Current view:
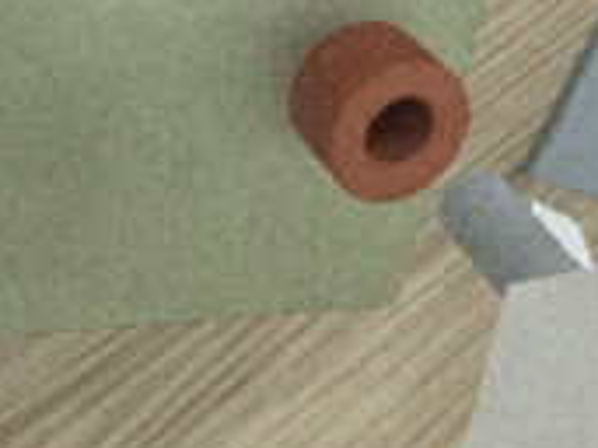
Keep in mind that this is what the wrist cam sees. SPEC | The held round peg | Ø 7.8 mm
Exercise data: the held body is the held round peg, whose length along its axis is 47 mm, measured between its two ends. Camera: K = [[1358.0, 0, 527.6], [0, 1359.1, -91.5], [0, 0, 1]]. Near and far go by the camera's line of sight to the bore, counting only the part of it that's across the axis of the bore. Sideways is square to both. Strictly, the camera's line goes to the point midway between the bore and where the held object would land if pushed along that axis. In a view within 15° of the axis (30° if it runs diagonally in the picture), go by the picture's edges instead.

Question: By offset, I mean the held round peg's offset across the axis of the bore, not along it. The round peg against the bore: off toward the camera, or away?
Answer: away
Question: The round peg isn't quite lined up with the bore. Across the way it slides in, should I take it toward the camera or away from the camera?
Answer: toward
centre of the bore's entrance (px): (403, 134)
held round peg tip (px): (470, 199)
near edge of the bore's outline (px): (383, 114)
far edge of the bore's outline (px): (423, 155)
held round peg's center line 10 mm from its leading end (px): (522, 260)
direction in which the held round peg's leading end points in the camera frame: [-0.54, -0.43, 0.72]
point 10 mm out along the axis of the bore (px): (449, 180)
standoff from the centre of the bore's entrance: 12.2 mm
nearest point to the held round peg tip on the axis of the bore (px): (459, 190)
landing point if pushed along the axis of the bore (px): (414, 143)
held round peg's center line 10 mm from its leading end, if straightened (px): (522, 251)
